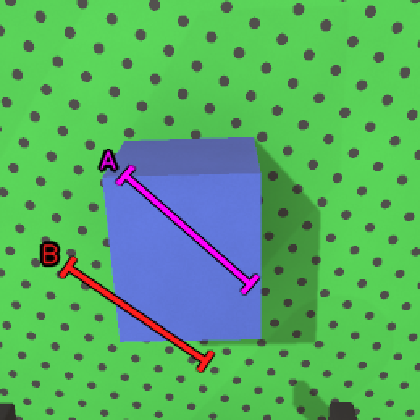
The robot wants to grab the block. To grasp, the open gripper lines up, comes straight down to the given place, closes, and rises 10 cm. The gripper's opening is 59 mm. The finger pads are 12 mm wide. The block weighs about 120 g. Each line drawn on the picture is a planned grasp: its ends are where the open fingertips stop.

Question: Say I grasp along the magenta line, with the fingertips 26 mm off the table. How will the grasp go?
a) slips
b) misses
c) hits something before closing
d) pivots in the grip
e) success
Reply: c
